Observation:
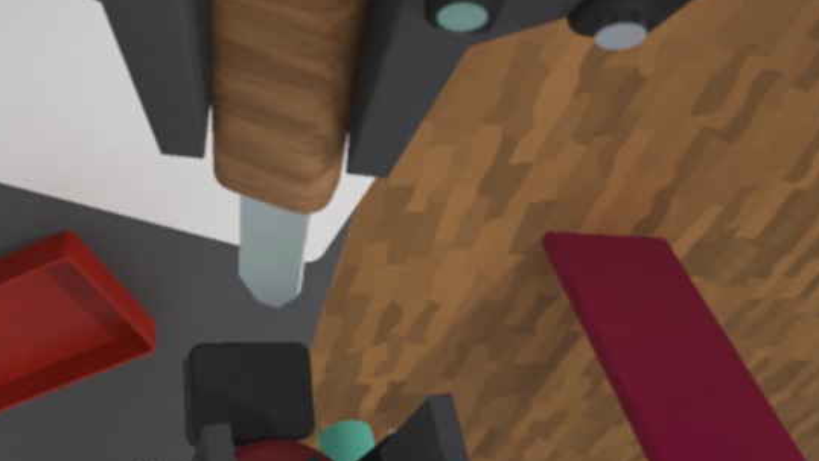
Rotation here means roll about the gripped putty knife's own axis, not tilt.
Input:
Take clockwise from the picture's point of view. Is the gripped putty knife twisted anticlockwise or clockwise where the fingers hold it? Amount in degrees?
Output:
17° clockwise
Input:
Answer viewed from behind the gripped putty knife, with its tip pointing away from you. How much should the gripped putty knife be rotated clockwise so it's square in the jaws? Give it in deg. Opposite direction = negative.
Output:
-17
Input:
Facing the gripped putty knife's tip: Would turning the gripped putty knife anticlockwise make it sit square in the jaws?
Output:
No
